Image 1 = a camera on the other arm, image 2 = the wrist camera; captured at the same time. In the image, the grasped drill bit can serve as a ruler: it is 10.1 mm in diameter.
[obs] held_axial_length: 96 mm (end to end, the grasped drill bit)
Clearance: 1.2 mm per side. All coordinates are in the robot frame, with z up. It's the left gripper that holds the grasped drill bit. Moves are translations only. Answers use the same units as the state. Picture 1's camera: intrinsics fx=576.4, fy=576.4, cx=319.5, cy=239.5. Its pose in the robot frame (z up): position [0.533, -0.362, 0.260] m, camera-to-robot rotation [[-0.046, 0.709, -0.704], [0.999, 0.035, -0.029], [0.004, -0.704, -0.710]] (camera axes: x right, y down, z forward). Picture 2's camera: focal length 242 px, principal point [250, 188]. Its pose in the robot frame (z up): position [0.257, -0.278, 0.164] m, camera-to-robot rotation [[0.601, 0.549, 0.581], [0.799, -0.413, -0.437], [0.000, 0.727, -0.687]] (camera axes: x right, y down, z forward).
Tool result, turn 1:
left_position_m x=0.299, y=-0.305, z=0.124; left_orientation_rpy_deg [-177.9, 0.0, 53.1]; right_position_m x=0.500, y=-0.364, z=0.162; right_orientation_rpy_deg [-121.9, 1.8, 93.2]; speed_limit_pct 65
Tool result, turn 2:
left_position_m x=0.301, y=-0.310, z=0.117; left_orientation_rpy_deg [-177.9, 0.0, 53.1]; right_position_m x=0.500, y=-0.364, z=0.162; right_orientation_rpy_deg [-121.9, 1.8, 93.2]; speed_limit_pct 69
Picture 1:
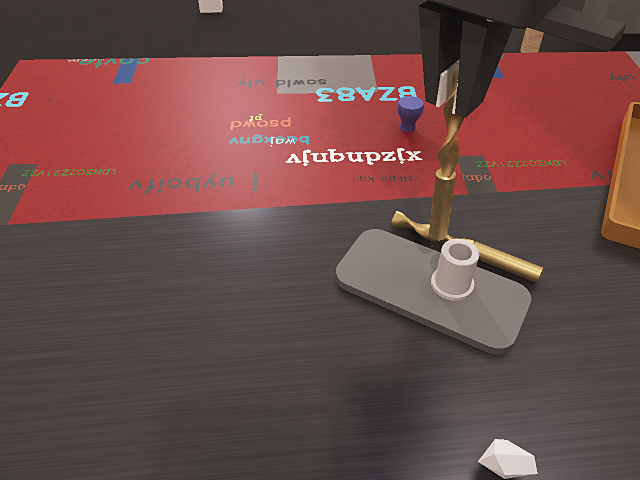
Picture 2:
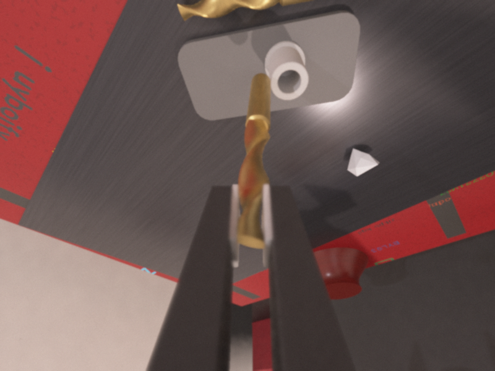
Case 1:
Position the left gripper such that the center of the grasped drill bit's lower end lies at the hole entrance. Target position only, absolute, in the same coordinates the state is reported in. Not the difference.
x=0.311, y=-0.298, z=0.115

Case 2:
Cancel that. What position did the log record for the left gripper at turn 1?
x=0.299, y=-0.305, z=0.124
